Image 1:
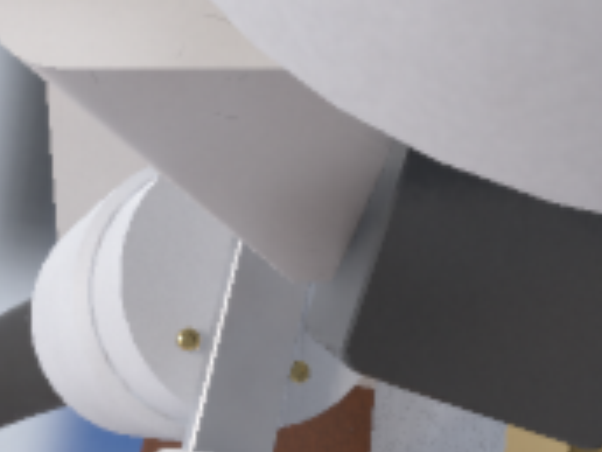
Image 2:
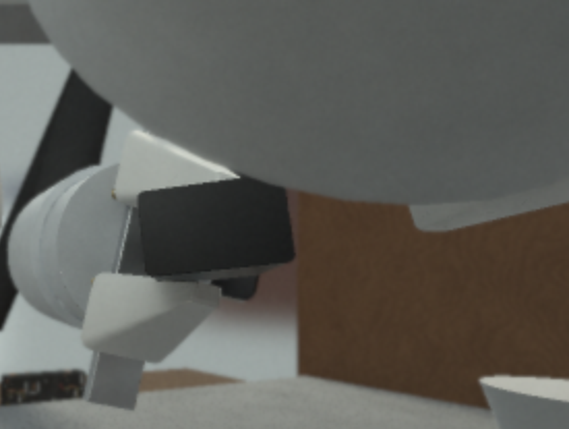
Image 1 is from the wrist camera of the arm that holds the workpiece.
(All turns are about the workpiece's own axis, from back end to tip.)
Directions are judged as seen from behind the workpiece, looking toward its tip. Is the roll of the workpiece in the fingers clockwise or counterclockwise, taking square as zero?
Clockwise
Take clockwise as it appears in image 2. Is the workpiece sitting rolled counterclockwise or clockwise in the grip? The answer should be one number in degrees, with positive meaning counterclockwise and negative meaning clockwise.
18
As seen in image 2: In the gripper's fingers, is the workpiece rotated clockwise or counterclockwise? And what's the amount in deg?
Counterclockwise, 18°
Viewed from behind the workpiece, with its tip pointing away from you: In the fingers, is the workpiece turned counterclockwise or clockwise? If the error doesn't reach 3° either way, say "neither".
Clockwise
